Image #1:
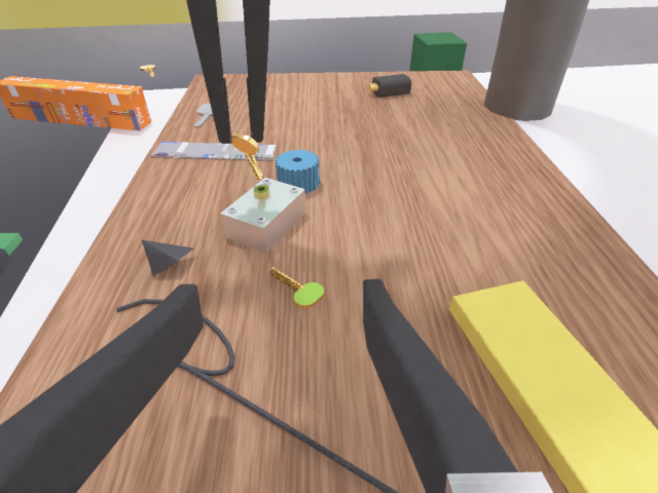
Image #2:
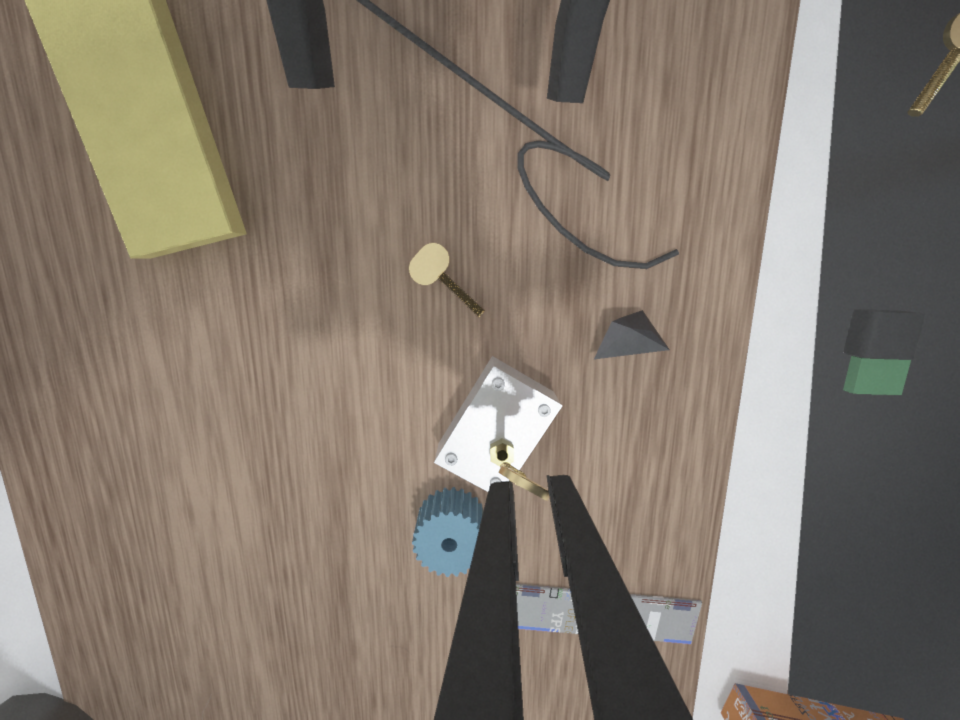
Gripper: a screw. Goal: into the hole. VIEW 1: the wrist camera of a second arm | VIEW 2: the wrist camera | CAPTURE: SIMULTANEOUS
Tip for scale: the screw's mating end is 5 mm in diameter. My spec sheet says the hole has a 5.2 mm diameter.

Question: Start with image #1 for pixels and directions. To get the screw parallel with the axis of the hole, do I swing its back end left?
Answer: No
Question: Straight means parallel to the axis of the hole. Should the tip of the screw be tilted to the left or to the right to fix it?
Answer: The tip should be tilted to the left.
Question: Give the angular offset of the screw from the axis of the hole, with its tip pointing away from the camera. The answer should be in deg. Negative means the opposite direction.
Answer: 17
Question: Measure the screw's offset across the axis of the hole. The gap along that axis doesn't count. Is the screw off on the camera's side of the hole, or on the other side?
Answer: the other side
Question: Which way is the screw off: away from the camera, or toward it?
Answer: away
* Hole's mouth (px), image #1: [261, 188]
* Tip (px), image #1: [259, 177]
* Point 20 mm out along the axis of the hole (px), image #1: [257, 162]
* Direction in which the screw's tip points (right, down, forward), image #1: [0.13, 0.51, 0.85]
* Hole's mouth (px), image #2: [502, 455]
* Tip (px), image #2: [505, 467]
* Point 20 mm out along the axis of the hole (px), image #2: [505, 478]
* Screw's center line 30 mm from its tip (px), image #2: [523, 481]
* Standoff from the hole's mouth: 7.9 mm
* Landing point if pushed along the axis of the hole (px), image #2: [504, 459]
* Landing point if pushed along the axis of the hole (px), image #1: [260, 187]
